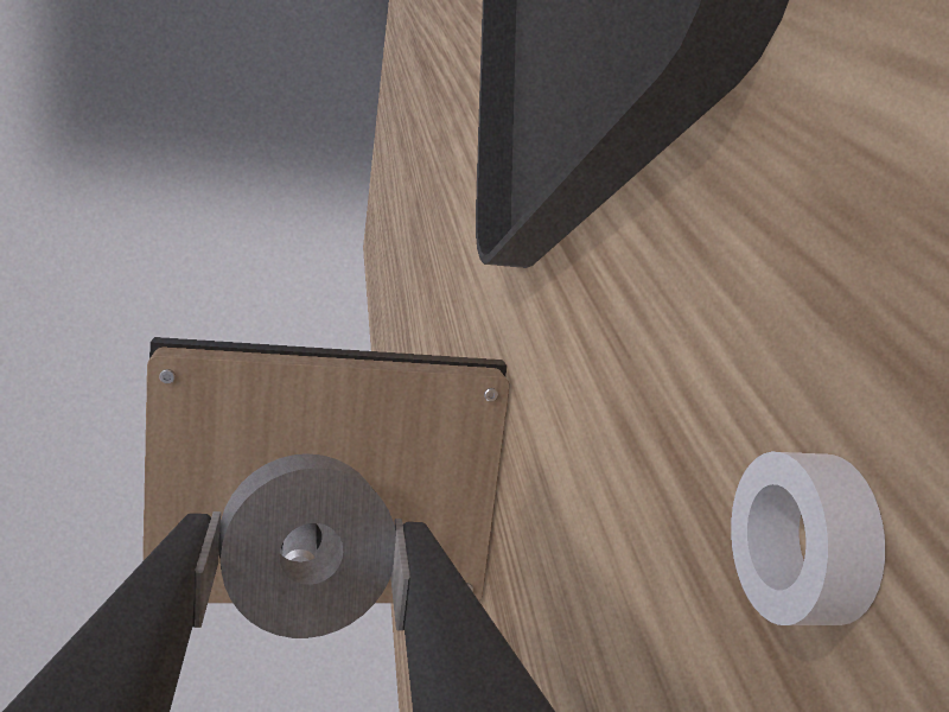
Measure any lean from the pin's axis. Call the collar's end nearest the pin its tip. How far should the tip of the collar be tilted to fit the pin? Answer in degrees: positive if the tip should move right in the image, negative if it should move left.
+7.6°
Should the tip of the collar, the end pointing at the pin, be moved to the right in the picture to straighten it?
Yes
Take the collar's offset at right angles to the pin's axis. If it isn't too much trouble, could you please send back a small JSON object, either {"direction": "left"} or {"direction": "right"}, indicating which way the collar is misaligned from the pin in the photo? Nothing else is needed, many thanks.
{"direction": "right"}
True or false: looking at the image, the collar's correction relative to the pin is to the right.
False
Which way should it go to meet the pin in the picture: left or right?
Left
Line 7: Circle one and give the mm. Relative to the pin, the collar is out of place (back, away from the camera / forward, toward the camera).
Forward, toward the camera, 29.4 mm
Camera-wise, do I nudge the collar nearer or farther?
farther
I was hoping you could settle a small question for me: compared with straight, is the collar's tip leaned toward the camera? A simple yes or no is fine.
No
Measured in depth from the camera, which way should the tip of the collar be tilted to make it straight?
Toward the camera
